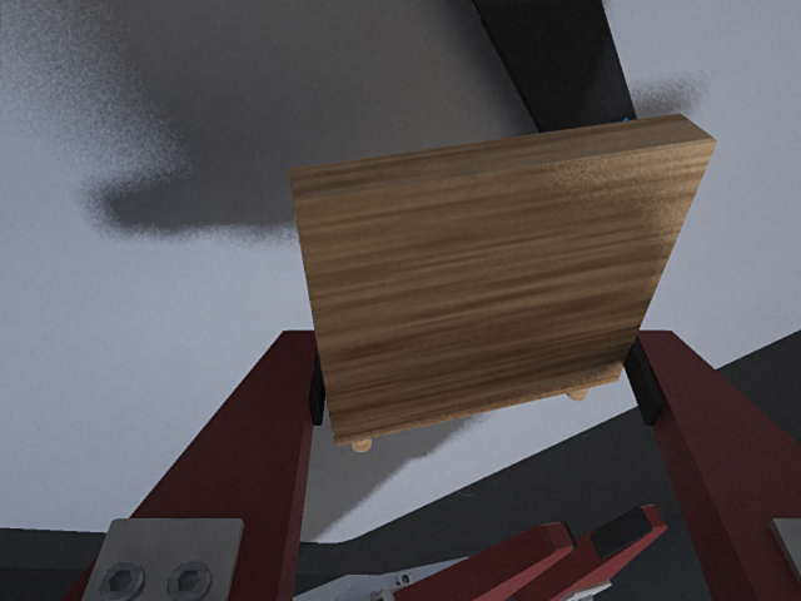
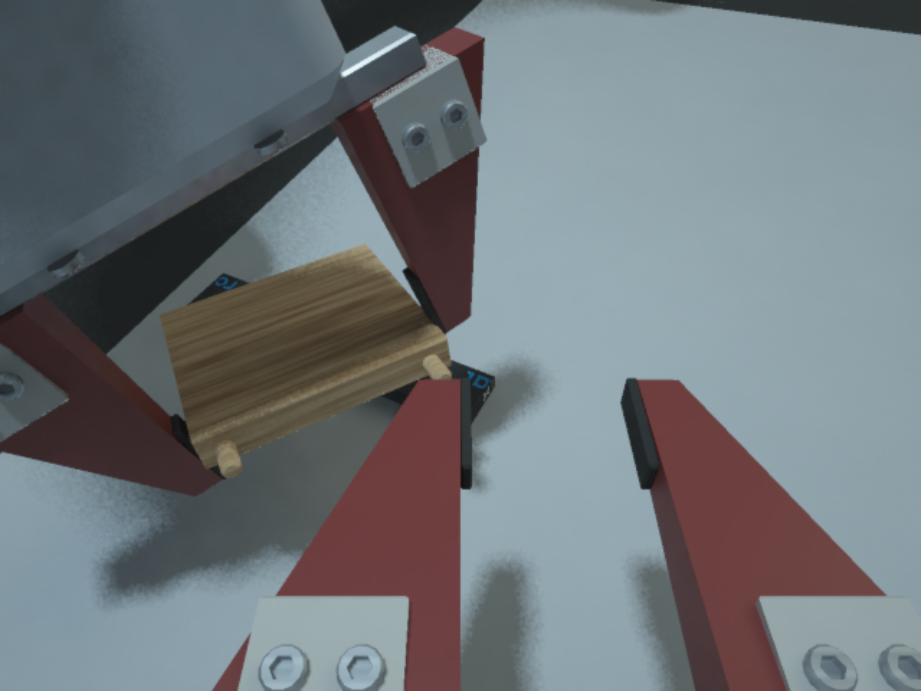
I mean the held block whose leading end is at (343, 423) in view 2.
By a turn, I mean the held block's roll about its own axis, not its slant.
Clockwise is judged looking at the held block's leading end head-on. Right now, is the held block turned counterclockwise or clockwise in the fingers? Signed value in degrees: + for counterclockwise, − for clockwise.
-15

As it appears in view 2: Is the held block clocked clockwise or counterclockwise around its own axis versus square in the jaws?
Clockwise

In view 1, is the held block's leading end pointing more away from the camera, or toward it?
Away

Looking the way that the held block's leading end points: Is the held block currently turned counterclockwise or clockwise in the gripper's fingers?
Counterclockwise

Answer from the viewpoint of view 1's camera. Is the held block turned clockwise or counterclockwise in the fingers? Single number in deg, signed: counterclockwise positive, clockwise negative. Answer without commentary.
15
